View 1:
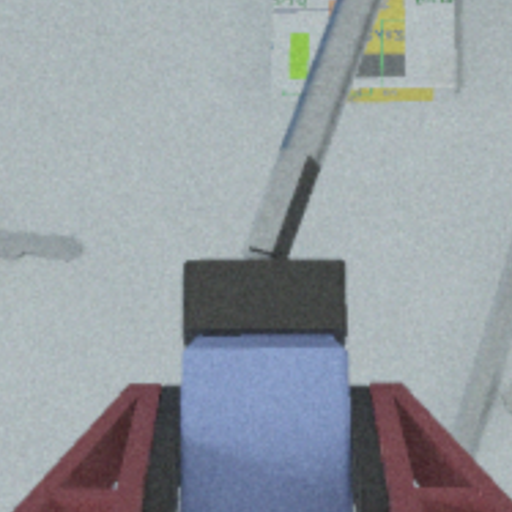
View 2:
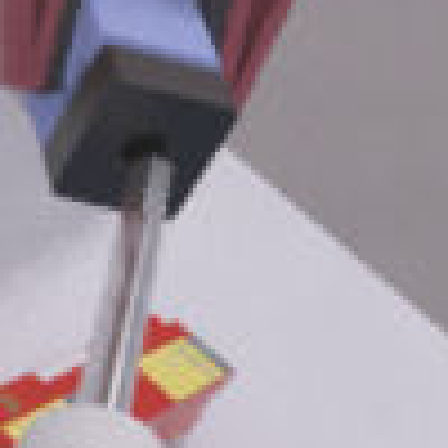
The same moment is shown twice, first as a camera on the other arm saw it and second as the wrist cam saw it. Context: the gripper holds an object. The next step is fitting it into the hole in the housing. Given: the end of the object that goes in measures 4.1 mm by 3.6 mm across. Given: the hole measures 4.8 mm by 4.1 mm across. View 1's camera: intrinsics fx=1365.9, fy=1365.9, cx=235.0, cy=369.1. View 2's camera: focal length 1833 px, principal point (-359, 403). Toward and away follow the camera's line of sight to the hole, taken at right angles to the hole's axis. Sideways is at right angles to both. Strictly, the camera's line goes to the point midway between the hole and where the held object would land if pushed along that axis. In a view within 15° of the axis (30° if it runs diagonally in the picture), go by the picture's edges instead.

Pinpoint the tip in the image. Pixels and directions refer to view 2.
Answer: (151, 171)
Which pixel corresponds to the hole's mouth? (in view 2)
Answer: (144, 153)
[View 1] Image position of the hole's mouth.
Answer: (264, 291)
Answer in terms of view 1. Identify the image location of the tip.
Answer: (262, 261)
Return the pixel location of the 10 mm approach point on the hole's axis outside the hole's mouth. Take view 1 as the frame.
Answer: (263, 185)
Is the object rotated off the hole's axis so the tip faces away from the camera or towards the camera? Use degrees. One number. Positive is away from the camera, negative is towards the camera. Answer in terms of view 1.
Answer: -0.7
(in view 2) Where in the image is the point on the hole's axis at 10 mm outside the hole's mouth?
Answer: (166, 221)
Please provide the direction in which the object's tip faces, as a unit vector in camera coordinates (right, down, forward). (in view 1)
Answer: [-0.33, 0.89, -0.31]
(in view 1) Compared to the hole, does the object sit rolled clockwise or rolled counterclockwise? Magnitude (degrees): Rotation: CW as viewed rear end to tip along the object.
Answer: Counterclockwise, 21.2°
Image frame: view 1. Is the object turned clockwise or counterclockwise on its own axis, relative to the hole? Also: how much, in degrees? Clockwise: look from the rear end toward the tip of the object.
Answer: Counterclockwise, 21.2°
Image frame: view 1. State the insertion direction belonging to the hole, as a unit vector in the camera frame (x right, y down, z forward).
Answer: [0.00, 0.95, -0.32]
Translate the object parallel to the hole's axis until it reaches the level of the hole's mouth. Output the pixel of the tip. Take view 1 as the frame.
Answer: (262, 291)
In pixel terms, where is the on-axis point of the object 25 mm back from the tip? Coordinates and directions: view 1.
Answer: (351, 23)
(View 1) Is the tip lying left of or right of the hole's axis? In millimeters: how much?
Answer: 0 mm
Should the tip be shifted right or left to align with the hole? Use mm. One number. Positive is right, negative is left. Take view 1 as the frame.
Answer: 0
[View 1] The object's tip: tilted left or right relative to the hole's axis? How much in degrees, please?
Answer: Left, 19.3°
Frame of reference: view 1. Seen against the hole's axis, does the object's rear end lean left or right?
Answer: Right
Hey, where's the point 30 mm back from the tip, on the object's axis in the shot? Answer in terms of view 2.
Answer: (111, 364)
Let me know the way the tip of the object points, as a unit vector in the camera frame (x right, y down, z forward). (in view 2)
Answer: [0.31, -0.61, 0.73]
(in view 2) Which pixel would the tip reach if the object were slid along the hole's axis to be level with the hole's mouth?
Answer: (145, 153)
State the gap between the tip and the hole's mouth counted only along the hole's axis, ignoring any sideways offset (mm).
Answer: 3 mm
